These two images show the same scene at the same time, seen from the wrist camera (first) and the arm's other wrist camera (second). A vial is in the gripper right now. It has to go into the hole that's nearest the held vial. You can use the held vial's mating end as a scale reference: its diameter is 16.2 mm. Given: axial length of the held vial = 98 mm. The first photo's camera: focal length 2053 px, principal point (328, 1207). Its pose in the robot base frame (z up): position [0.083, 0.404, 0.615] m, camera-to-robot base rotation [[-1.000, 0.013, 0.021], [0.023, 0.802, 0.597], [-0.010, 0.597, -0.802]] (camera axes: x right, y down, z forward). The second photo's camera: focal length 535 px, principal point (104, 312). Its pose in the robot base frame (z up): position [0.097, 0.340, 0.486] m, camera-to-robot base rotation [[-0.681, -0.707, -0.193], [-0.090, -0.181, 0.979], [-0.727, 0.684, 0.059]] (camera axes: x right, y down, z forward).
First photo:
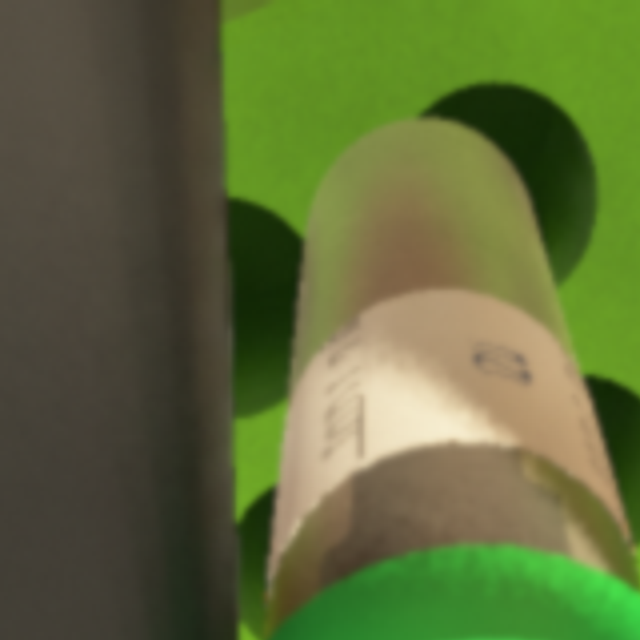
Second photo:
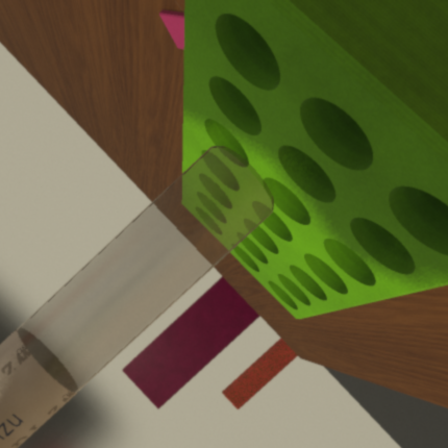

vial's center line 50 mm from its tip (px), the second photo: (43, 364)
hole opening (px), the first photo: (490, 204)
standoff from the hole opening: 17.5 mm
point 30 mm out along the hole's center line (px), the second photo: (212, 249)
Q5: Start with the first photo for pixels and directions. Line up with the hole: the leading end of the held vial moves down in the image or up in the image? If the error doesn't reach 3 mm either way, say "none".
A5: none
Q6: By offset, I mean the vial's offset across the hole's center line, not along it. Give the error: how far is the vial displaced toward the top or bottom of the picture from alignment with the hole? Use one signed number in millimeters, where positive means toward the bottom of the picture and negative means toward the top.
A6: -0.8 mm
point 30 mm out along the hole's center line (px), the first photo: (514, 298)
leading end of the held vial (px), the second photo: (244, 177)
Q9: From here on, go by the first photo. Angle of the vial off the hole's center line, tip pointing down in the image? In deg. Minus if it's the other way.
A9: -0.2
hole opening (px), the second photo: (334, 135)
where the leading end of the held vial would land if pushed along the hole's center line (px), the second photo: (317, 108)
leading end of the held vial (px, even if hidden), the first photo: (419, 243)
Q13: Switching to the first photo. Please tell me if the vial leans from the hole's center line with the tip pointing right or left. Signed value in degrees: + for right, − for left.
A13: 0.3
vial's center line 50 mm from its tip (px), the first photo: (439, 464)
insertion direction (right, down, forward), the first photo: [0.01, -0.60, 0.80]
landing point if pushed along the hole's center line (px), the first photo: (413, 193)
